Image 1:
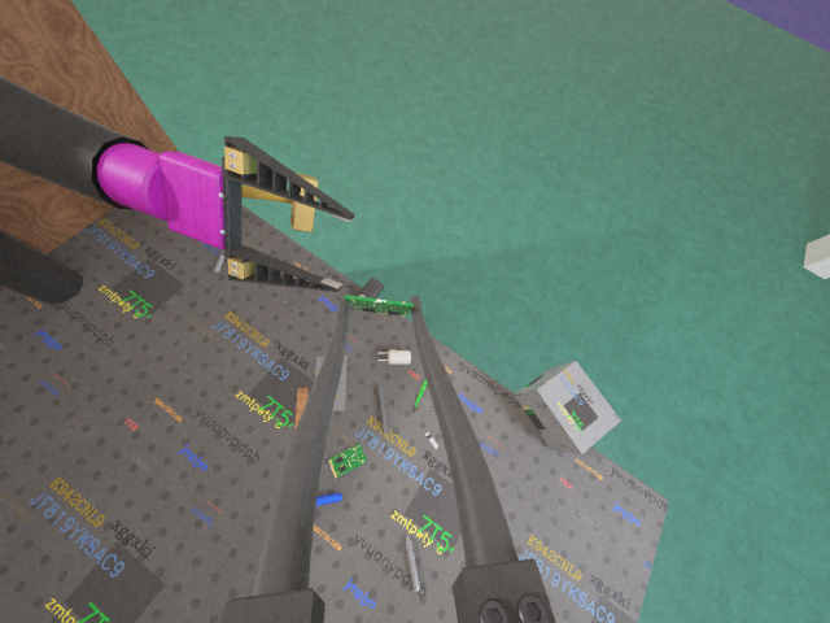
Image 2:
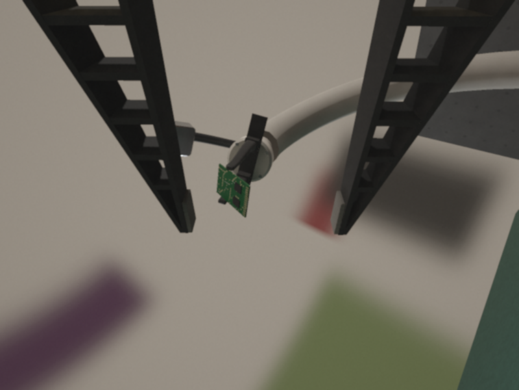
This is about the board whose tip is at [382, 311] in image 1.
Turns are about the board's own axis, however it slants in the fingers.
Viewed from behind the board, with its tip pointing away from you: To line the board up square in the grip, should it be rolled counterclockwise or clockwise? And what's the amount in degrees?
9° counterclockwise
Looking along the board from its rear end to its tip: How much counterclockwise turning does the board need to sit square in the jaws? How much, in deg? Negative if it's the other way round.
9
